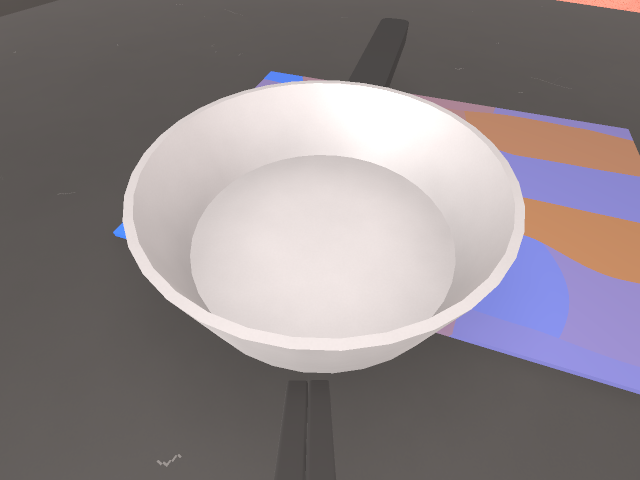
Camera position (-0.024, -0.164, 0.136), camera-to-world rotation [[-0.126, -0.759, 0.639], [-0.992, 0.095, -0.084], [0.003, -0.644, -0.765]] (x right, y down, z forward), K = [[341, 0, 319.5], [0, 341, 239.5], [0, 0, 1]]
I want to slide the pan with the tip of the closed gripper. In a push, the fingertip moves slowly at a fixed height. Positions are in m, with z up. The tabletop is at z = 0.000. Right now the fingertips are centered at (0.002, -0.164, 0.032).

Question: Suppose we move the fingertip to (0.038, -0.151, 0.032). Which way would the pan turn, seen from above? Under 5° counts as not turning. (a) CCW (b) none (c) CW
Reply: c

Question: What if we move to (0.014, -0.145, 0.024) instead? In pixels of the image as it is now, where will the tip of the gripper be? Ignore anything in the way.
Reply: (245, 381)

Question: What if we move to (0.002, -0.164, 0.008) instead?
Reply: (310, 426)
